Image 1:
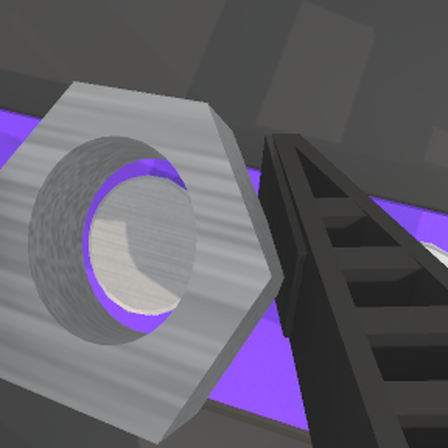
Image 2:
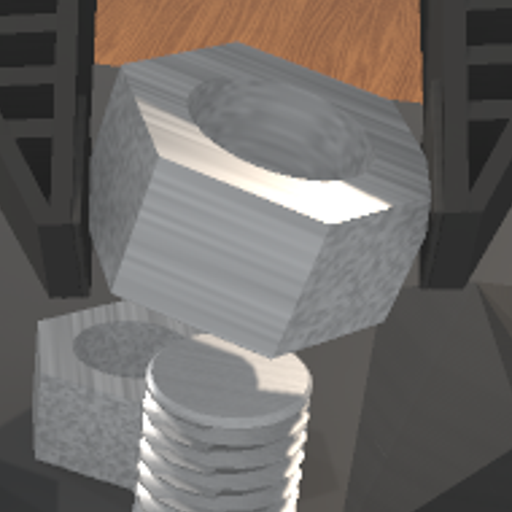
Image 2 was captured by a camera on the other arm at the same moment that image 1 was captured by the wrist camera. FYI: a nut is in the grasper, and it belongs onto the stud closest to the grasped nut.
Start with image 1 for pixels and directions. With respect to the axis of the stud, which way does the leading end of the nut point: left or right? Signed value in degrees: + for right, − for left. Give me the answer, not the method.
+13.5
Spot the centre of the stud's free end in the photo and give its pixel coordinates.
(147, 241)
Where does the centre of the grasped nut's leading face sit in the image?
(151, 239)
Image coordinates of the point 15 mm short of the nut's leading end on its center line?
(114, 232)
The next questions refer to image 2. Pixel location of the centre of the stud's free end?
(229, 374)
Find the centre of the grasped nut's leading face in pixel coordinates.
(227, 261)
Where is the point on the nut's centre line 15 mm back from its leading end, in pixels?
(274, 143)
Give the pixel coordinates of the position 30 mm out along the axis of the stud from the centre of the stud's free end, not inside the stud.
(257, 136)
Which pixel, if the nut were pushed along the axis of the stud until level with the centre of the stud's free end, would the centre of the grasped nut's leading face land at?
(215, 371)
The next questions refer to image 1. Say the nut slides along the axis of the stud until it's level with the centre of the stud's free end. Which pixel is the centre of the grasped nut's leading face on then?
(157, 243)
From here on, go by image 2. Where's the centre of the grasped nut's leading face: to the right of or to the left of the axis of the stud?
left
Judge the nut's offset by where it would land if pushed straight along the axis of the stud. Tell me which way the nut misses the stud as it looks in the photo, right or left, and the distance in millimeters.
Left, 2 millimeters
